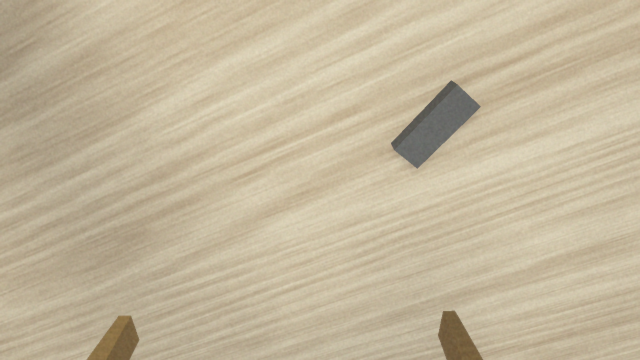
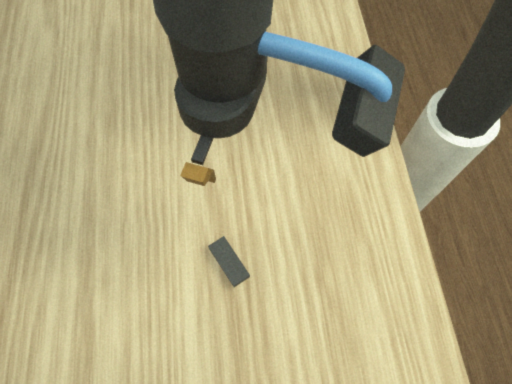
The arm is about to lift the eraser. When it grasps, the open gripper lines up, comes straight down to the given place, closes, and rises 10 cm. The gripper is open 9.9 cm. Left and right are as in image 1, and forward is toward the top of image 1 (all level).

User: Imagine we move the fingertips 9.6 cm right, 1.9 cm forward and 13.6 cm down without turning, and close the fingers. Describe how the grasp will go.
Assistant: It's held firmly, and lifts cleanly.

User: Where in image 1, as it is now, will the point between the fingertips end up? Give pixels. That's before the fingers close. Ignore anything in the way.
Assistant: (453, 128)

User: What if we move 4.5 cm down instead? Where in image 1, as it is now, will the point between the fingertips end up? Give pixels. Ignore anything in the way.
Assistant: (295, 240)
